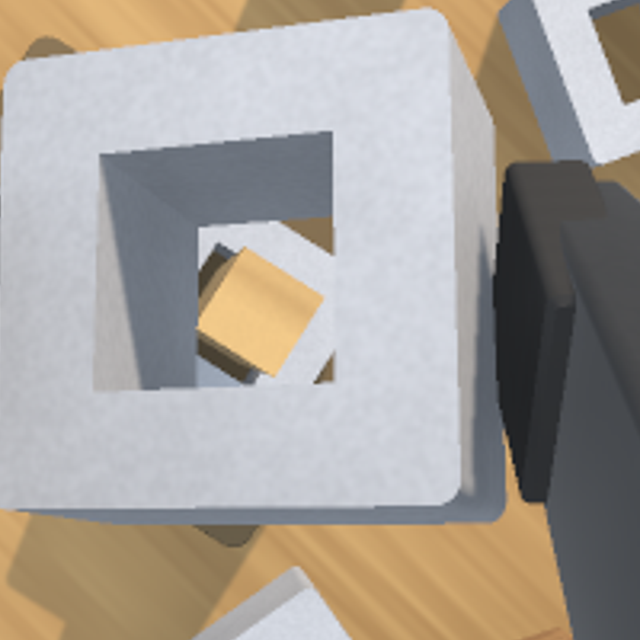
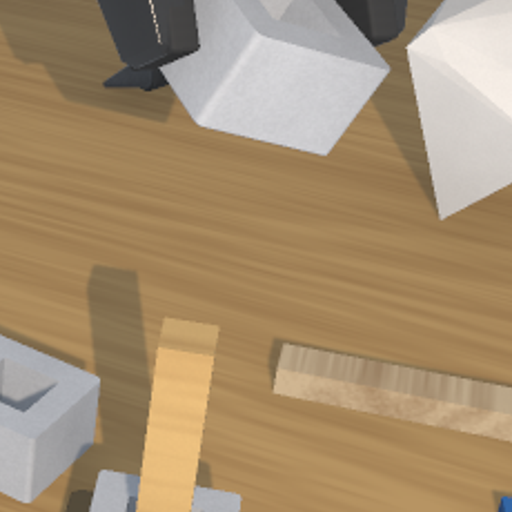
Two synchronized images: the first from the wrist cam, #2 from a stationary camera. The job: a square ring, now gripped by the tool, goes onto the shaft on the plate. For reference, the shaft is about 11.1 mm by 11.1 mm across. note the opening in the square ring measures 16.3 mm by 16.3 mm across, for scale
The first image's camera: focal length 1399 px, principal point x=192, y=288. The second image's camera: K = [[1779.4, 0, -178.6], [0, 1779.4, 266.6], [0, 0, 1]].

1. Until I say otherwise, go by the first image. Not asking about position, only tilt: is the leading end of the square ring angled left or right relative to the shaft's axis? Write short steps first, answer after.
Leading end at x=296, y=320
10 mm back along its center line: x=257, y=294
If it were straight, that would be at x=310, y=319
The difference has a component of 52.0 px left
At about 14.04 px/mm, that's 52.0 / 14.04 = 3.7 mm
Its back end leans asin(3.7 / 10) = 22° that way, so its leading end points right
=> right

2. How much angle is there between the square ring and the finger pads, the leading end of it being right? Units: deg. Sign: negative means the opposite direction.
17

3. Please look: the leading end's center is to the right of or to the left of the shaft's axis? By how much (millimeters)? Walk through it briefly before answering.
Leading end at x=296, y=320, shaft at x=259, y=312
Gap along the axis ≈ 54.4 mm
Pushed straight on, it lands at x=247, y=322
Its miss has a component of 12.2 px left
Scale that way ≈ 8.55 px/mm
Offset = 12.2 / 8.55 = 1.4 mm
=> left, 1.4 mm

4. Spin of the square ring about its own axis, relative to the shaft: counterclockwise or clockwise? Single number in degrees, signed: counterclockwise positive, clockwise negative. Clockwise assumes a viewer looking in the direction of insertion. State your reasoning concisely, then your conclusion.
Across its leading end, its midline runs from x=295, y=128 to x=296, y=524
Matched to the shaft, that would run from x=402, y=148 to x=189, y=491
So it's rolled about 33° counterclockwise
=> 33

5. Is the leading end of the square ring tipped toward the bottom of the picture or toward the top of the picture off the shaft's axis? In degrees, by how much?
down, 11°

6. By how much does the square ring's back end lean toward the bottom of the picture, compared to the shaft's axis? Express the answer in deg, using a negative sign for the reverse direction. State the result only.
-11

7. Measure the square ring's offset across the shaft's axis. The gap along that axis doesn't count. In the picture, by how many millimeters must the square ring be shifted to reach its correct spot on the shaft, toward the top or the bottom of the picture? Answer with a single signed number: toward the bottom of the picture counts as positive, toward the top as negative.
-1.2 mm

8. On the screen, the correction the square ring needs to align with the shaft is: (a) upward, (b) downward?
(a) upward
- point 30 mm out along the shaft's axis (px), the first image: x=284, y=308
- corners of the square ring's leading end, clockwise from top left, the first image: x=115, y=147, x=493, y=107, x=508, y=523, x=105, y=525
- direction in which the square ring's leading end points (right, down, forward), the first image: [0.34, 0.21, 0.92]
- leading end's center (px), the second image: x=227, y=89
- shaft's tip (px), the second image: x=189, y=336
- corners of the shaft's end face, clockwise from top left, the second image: x=164, y=317, x=219, y=326, x=214, y=356, x=157, y=347
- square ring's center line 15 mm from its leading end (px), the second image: x=272, y=24
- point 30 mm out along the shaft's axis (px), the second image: x=207, y=207
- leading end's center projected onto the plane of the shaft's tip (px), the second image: x=192, y=332

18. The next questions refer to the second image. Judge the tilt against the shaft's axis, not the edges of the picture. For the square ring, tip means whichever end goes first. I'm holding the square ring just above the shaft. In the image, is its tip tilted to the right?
No
